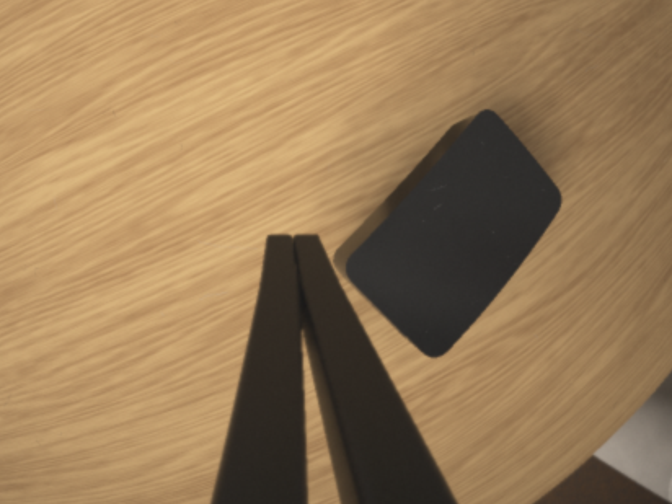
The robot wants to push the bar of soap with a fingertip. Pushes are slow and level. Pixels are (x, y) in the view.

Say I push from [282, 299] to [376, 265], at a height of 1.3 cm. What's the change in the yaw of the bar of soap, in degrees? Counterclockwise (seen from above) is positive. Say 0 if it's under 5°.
0
